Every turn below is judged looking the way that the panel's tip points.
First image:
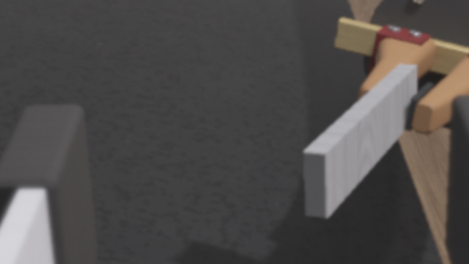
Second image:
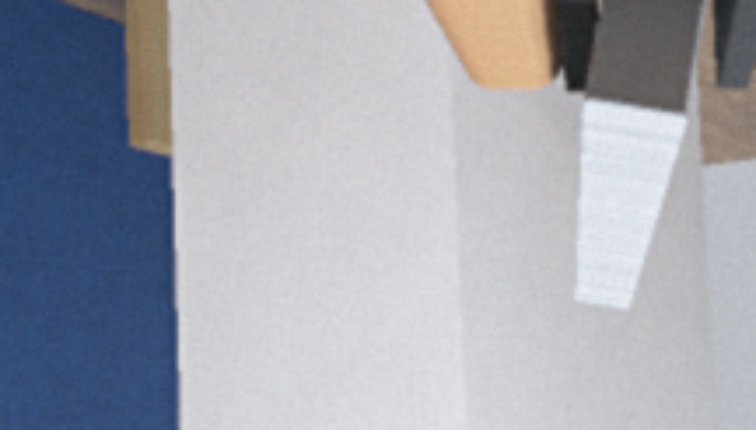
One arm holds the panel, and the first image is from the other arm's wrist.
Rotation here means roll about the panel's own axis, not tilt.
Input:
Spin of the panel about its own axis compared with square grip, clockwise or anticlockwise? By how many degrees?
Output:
11° clockwise
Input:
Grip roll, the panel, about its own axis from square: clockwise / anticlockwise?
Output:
Clockwise
